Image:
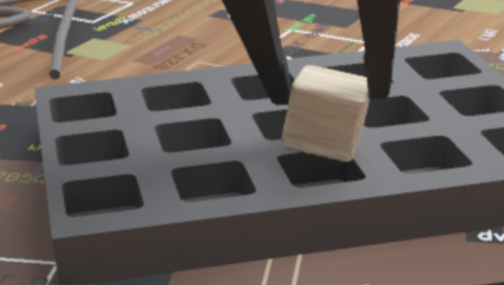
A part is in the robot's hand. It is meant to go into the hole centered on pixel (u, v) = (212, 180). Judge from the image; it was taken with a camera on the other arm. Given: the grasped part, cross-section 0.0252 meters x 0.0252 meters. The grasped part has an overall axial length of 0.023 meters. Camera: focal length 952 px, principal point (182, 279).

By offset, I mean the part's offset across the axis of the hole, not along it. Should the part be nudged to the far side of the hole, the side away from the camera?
No
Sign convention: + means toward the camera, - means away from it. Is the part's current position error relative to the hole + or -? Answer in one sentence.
The error is -.
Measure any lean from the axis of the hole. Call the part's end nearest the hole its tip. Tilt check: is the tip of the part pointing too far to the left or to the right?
left
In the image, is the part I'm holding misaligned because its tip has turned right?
No
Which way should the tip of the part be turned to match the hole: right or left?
Right
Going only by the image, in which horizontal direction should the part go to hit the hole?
Leftward
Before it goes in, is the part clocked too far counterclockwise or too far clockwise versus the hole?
clockwise
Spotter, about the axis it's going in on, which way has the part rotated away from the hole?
Clockwise
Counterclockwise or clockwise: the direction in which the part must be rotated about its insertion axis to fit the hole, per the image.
counterclockwise
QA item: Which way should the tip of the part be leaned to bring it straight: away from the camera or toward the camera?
The tip should be leaned 3° away from the camera.
